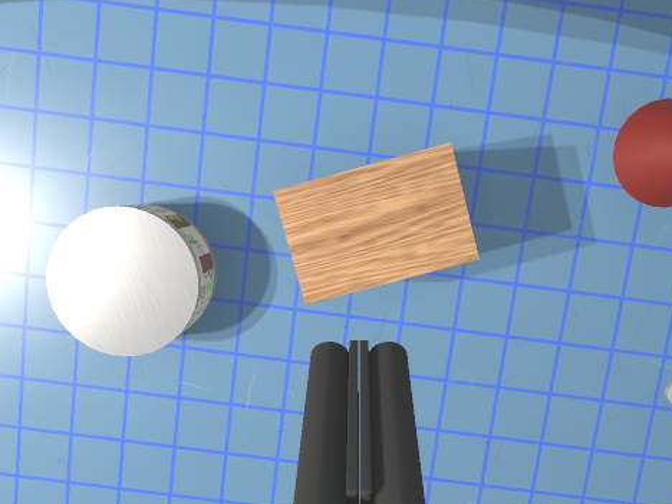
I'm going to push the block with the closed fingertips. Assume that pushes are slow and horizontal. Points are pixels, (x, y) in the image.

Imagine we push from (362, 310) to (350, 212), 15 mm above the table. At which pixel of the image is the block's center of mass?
(374, 220)

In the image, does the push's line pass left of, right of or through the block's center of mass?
Left of it

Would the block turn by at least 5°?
Yes.
